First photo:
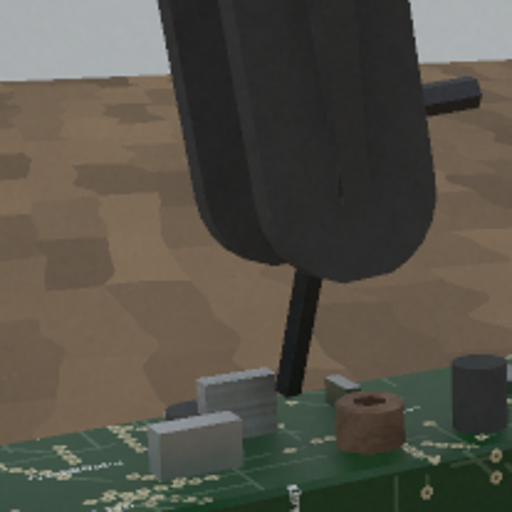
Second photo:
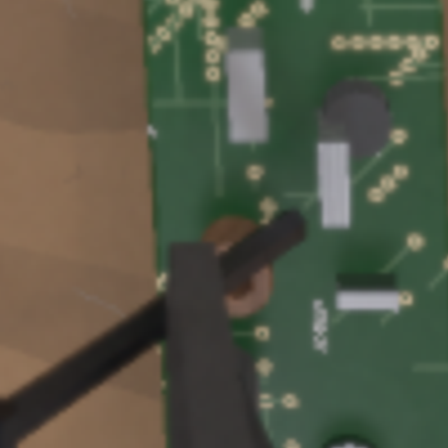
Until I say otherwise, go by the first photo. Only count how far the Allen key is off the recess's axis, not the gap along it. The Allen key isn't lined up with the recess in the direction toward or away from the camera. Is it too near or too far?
Too far
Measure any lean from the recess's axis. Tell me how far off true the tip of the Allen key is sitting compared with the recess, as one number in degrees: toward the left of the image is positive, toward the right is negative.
8.5°
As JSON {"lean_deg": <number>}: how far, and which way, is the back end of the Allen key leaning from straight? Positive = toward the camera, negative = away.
{"lean_deg": 35.1}
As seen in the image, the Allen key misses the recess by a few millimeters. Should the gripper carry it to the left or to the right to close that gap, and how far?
To the right, 9.8 mm
